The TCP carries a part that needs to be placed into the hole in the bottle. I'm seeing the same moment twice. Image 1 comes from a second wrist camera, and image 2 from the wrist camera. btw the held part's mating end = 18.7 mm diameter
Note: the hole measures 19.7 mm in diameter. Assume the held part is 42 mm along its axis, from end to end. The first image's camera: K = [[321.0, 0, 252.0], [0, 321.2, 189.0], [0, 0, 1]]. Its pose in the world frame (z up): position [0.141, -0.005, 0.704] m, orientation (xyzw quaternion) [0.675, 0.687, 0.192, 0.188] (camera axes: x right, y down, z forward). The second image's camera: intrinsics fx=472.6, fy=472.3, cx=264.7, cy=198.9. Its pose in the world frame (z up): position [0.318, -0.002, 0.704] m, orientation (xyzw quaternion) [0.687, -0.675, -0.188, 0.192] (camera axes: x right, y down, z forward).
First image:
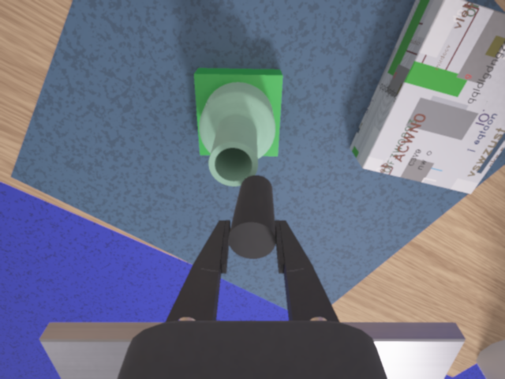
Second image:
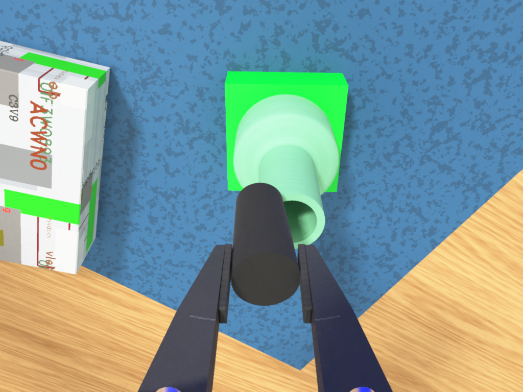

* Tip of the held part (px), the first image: (256, 189)
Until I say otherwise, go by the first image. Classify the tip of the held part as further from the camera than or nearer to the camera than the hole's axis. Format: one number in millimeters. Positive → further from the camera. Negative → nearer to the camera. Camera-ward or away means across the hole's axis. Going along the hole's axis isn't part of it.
11
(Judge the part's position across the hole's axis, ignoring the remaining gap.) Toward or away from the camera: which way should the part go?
Toward the camera
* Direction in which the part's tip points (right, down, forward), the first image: [0.05, -0.52, 0.85]
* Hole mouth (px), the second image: (291, 222)
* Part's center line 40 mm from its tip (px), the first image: (252, 238)
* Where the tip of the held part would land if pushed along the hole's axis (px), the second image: (259, 196)
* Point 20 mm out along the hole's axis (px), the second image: (294, 254)
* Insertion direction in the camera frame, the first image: [0.00, -0.52, 0.86]
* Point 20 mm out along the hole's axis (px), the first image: (231, 184)
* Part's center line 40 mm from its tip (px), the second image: (265, 275)
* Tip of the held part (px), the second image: (259, 203)
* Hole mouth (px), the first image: (233, 165)
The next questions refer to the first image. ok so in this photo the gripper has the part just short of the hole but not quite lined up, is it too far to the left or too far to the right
too far to the right
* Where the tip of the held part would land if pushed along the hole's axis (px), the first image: (256, 184)
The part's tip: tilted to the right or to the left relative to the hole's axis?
Right
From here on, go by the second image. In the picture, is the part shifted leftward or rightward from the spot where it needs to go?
It's shifted leftward.
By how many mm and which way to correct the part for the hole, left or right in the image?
11 mm right
